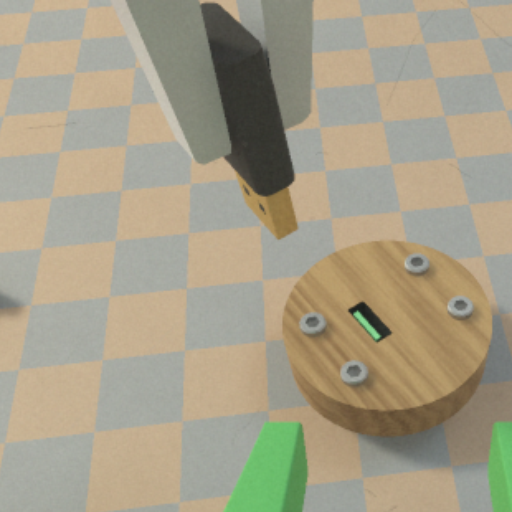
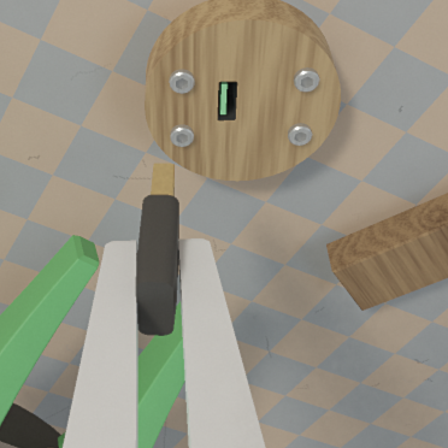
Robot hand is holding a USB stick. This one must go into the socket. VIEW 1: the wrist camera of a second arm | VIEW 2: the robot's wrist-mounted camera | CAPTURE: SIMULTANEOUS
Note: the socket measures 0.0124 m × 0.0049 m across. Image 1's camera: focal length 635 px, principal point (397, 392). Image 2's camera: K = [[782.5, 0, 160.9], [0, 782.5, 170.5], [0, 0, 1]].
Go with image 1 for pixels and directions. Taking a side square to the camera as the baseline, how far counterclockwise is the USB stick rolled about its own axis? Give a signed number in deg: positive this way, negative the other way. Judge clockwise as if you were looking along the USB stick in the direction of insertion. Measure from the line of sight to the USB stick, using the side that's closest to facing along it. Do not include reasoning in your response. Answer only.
19.4
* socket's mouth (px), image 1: (369, 321)
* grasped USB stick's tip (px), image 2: (164, 183)

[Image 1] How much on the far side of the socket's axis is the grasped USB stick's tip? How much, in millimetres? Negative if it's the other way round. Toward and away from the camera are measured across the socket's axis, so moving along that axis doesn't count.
-2.2

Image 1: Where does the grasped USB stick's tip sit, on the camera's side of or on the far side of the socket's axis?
camera's side
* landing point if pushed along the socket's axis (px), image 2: (164, 83)
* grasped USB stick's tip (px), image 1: (271, 216)
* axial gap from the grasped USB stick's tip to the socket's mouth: 39.3 mm
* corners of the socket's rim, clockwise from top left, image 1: (347, 309), (363, 300), (393, 333), (376, 343)

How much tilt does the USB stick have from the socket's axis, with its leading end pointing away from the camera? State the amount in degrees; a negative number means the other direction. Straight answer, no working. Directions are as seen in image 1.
1.4
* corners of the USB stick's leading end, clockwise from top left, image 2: (153, 162), (174, 162), (174, 204), (154, 203)
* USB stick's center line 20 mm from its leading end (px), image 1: (245, 125)
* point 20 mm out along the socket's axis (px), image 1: (366, 265)

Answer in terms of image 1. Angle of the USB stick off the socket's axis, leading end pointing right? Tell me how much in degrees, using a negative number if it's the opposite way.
2.3

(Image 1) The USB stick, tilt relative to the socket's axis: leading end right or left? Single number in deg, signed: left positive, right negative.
-2.3
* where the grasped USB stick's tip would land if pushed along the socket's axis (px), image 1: (300, 338)
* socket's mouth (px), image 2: (227, 101)
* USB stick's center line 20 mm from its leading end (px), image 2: (159, 250)

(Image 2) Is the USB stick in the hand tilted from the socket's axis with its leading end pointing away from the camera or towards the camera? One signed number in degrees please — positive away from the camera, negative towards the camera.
-0.1
